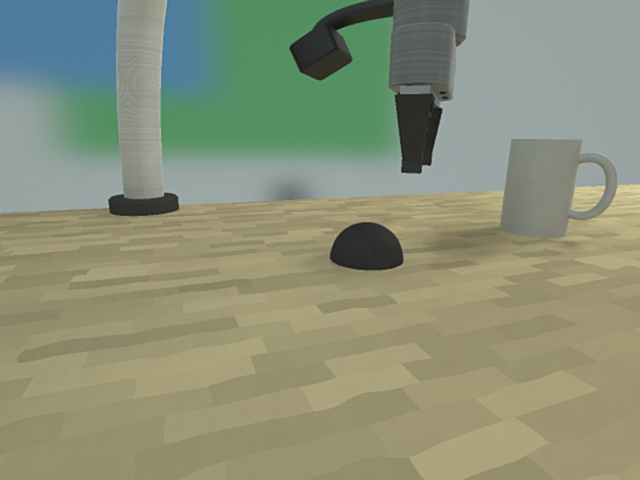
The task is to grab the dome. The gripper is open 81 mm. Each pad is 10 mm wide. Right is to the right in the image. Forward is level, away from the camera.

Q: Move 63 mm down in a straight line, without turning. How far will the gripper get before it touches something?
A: All the way
